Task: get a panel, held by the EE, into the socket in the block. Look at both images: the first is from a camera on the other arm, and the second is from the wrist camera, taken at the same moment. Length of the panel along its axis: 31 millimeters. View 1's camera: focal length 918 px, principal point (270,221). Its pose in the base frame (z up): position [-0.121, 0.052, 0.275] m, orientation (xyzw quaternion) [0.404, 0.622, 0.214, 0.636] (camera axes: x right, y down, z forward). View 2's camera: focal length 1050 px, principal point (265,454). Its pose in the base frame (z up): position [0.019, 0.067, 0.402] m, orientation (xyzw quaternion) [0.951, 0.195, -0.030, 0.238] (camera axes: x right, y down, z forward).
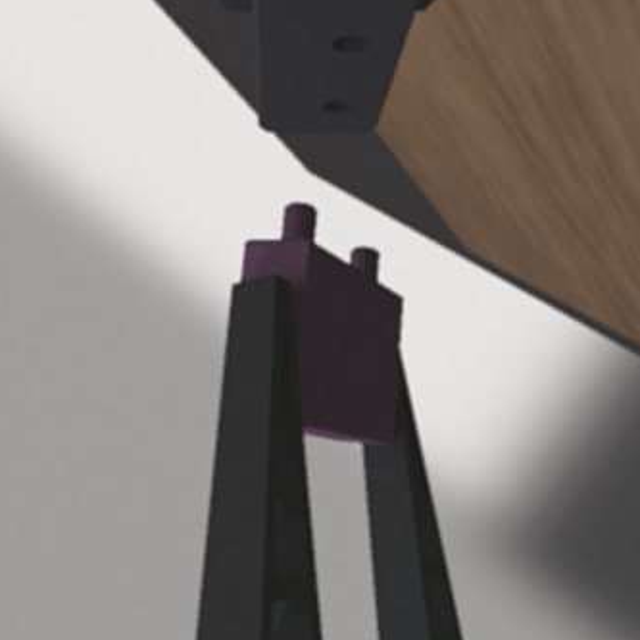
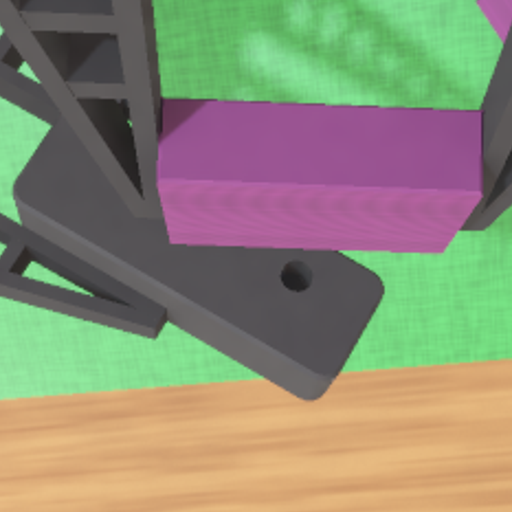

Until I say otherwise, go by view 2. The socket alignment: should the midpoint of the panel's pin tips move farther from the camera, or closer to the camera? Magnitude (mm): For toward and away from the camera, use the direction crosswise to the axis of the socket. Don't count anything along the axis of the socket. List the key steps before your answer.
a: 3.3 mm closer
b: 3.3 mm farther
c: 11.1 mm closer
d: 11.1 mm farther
View 2: leading end at (304,228), socket at (231,238)
View 1: leading end at (335,228), socket at (343,78)
Let g be the gap along the axis, d the offset away from view 2's camera, and s the offset to the right in view 2
s ≈ 10.1 mm
In view 2 it looks 3.5 mm out along the axis: 0.36 g + 0.93 d - 0.08 s = 3.5
In view 1 it looks 22.9 mm out along the axis: 0.93 g - 0.06 d + 0.37 s = 22.9
Solving: g = 20.4 mm, d = -3.3 mm
Final answer: b
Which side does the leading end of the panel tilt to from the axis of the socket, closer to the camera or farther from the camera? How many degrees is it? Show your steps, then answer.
If it were straight, the panel would be seen about 23° from end-on
It's seen about 17° from end-on
Its rear end leans 23 - 17 = 6° closer to the camera, so its leading end points farther from the camera
Final answer: 6° farther
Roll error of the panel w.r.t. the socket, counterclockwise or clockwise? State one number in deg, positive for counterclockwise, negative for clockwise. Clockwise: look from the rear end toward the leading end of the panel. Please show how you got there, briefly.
Across its leading end, its midline runs from (202,224) to (406,232)
Matched to the socket, that would run from (216,177) to (393,278)
So it's rolled about 28° counterclockwise
Final answer: 28
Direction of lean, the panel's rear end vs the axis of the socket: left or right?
Left
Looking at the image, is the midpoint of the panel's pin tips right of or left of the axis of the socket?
Right
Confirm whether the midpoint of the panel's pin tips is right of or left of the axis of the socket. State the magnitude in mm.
10.1 mm right
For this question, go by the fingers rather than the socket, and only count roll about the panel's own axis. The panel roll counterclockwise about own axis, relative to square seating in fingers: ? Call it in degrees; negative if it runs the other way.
0
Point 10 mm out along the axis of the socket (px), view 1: (345,142)
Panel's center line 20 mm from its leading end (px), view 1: (324,358)
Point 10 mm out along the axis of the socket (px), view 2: (236,214)
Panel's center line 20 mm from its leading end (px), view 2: (314,179)
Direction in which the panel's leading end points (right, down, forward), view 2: [-0.02, 0.09, 1.00]
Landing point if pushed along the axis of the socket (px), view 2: (286,275)
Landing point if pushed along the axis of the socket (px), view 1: (333,104)
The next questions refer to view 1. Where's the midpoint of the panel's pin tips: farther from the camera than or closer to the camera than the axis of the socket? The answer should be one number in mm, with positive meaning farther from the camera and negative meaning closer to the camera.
10.6
